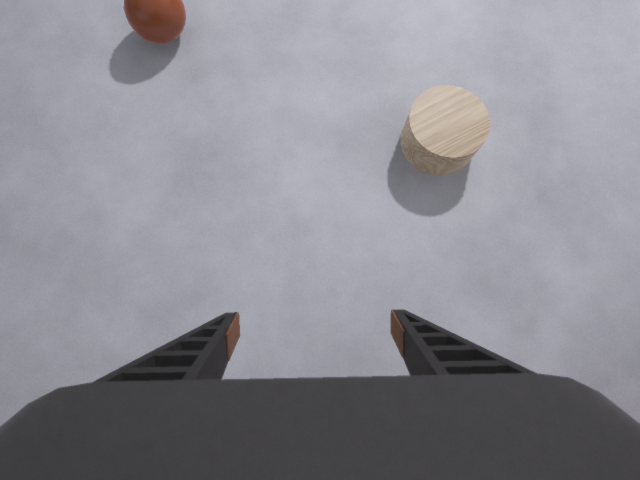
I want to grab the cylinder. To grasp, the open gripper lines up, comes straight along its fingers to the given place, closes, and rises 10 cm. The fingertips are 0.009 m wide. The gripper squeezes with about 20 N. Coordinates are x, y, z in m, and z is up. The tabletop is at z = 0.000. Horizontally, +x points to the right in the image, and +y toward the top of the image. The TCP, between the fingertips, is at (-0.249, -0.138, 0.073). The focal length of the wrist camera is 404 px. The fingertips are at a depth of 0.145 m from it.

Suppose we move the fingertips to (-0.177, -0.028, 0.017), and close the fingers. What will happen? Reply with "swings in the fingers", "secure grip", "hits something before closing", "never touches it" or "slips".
secure grip

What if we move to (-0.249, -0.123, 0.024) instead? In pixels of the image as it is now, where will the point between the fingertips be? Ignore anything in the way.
(315, 294)

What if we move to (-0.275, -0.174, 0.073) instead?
(237, 430)
